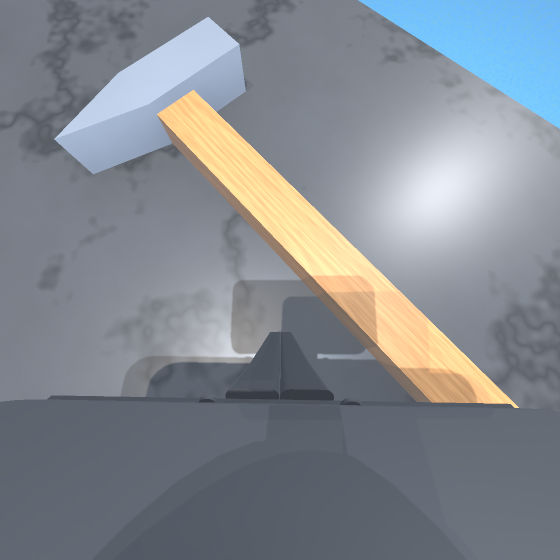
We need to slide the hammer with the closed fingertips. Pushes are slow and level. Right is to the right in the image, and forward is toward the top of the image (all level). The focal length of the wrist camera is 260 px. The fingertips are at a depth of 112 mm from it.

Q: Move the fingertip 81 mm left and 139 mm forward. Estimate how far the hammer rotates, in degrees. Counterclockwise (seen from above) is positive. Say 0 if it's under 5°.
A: -30
